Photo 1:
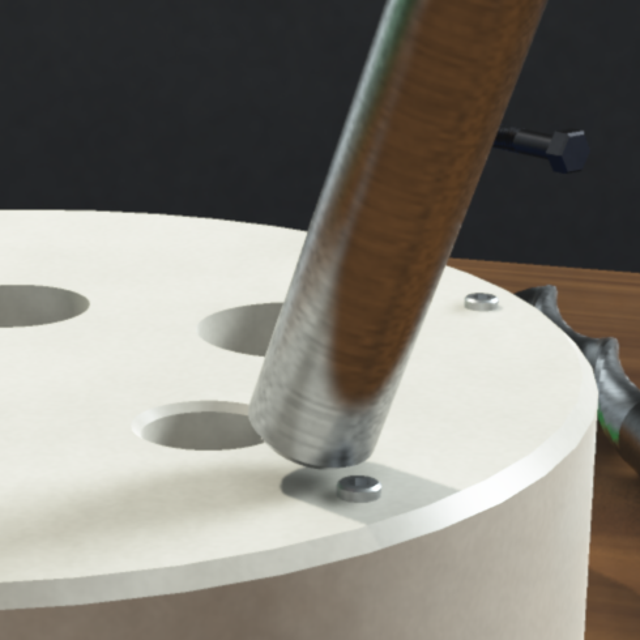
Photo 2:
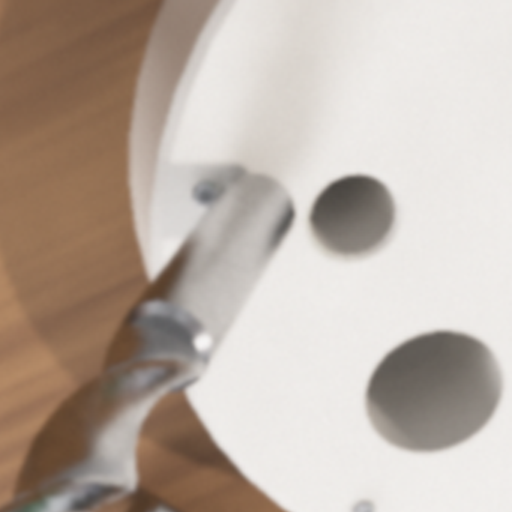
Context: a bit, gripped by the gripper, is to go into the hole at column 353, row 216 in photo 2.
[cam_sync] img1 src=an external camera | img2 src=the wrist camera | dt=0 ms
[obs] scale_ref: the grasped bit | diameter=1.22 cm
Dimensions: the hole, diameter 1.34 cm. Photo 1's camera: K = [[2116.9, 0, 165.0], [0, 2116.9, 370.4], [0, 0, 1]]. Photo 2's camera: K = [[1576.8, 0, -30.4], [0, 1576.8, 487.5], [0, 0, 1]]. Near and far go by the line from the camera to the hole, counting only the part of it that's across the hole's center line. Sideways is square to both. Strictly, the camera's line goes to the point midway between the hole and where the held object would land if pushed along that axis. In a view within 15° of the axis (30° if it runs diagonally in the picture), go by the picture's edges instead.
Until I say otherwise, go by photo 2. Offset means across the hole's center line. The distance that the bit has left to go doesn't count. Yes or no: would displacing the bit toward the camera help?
No
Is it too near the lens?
Yes
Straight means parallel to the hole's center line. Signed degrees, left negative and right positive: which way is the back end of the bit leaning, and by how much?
-19°
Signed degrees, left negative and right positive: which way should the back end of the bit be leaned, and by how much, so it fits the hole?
+19°
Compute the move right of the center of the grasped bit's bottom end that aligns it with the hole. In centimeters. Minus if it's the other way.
1.2
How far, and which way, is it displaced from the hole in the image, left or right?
12 mm left
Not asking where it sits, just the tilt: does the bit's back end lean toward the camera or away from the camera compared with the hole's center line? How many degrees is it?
toward, 12°
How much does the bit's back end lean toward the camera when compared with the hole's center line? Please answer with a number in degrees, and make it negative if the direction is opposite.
12
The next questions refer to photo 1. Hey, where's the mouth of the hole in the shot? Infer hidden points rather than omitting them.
(208, 424)
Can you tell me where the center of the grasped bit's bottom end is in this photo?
(308, 436)
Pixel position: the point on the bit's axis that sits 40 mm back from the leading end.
(448, 50)
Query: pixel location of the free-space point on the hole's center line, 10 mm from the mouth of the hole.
(208, 326)
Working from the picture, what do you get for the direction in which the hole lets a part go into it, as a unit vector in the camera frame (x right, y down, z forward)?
[0.01, 0.95, 0.30]
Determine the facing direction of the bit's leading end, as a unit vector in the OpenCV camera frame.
[-0.25, 0.80, 0.54]
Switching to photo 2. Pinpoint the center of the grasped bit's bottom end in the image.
(256, 209)
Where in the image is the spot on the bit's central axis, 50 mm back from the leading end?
(167, 340)
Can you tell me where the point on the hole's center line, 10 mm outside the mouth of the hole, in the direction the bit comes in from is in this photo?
(368, 241)
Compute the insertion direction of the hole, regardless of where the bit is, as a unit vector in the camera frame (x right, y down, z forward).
[-0.01, -0.51, 0.86]
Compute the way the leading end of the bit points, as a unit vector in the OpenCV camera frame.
[0.37, -0.47, 0.80]
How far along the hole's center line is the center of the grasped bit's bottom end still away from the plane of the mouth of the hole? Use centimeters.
0.3 cm
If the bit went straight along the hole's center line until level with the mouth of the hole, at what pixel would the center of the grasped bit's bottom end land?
(253, 202)
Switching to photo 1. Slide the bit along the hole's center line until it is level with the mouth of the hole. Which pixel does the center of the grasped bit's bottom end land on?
(307, 470)
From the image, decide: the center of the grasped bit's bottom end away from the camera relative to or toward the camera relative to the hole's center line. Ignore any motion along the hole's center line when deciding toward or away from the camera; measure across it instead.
toward
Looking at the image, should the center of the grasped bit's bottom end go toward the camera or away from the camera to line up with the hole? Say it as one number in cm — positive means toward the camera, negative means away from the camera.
-1.3
